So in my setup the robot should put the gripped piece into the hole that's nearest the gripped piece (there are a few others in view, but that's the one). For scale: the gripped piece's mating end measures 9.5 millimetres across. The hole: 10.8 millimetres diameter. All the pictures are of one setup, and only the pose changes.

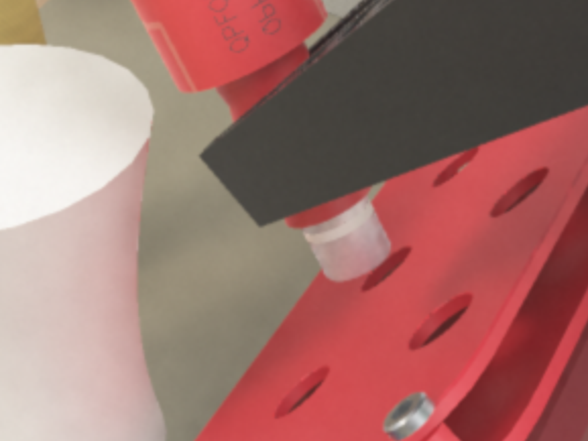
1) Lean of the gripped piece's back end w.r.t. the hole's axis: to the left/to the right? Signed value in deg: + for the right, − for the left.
14
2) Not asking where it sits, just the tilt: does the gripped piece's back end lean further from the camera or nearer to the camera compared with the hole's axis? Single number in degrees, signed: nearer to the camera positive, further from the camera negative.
11
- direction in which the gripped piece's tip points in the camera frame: [0.44, 0.81, 0.40]

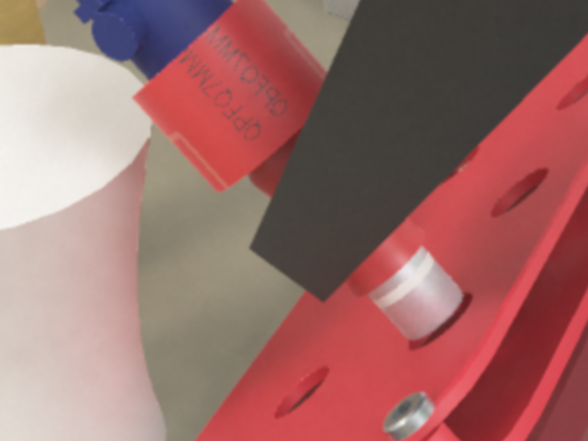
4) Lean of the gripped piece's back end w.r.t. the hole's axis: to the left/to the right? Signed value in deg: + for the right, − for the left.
0
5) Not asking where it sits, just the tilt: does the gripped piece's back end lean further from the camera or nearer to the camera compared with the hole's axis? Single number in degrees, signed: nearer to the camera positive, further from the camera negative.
0
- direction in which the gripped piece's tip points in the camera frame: [0.66, 0.72, 0.22]
